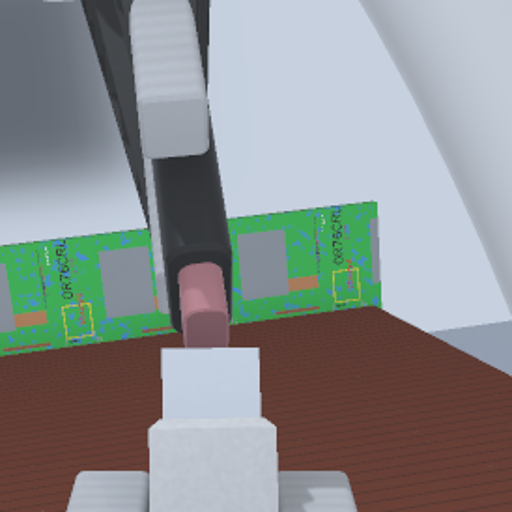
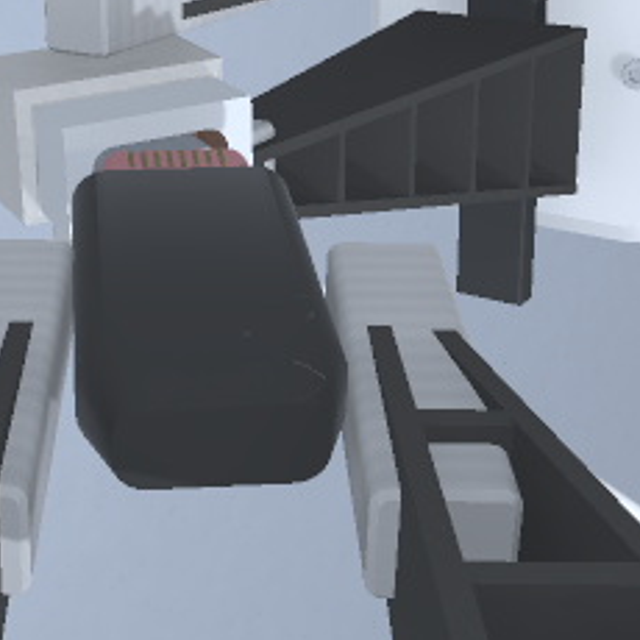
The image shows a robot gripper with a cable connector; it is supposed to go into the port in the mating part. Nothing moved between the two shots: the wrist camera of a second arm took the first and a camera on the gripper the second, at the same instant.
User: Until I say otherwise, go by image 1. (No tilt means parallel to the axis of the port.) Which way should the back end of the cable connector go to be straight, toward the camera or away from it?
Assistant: Toward the camera, by 20°.
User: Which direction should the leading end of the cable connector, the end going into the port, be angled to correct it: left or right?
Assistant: left
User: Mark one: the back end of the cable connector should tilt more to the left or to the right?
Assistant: right
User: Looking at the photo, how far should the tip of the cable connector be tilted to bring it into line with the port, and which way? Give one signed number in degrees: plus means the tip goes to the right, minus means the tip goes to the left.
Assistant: -6°
